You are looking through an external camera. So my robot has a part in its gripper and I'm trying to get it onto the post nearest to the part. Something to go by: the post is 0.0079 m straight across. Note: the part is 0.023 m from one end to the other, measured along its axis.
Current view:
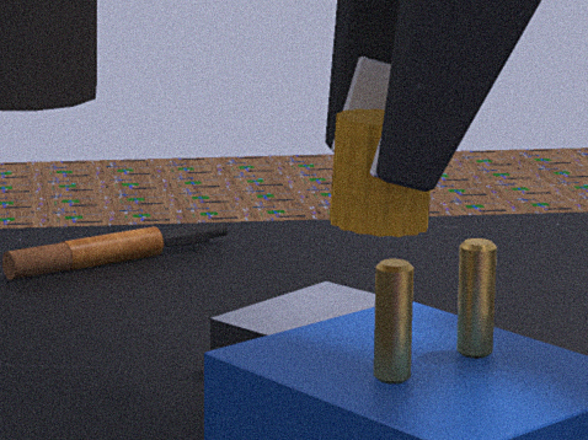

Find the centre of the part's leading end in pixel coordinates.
x=378, y=224
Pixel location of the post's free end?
x=394, y=262
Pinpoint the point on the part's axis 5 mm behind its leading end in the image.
x=380, y=201
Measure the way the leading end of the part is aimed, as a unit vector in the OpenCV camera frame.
[-0.05, 0.98, 0.19]
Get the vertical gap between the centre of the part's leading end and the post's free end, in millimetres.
8 mm
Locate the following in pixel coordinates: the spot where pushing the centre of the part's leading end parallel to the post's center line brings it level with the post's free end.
x=377, y=262
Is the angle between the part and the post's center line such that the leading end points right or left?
left
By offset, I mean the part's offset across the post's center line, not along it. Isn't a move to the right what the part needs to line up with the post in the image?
Yes
